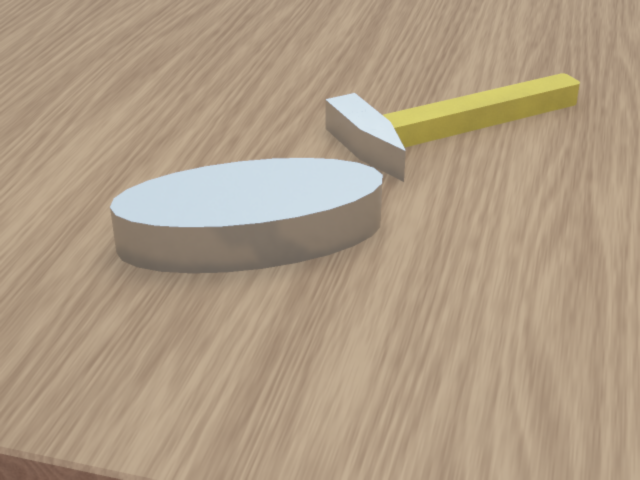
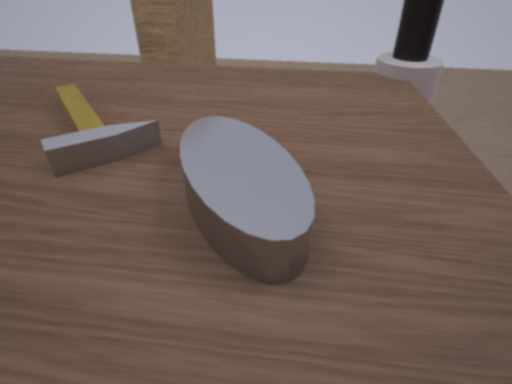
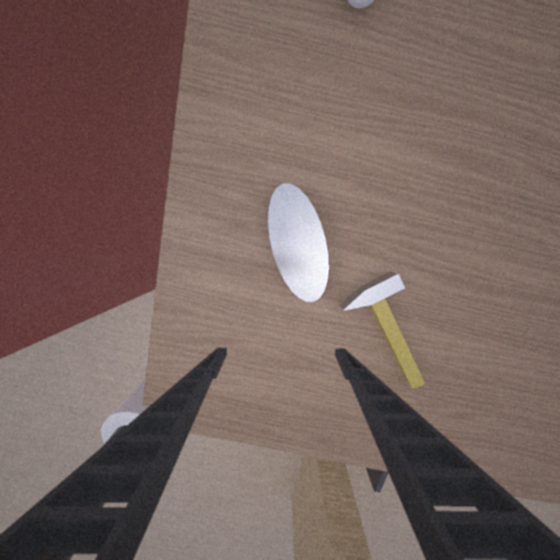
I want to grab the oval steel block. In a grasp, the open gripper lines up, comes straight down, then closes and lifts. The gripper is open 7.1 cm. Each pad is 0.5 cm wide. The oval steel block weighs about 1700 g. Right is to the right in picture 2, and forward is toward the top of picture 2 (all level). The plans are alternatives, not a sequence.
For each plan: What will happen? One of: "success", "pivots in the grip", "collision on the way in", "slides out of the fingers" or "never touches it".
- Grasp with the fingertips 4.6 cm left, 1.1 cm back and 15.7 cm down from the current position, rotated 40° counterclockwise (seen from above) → slides out of the fingers
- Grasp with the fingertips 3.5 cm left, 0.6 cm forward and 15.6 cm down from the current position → slides out of the fingers
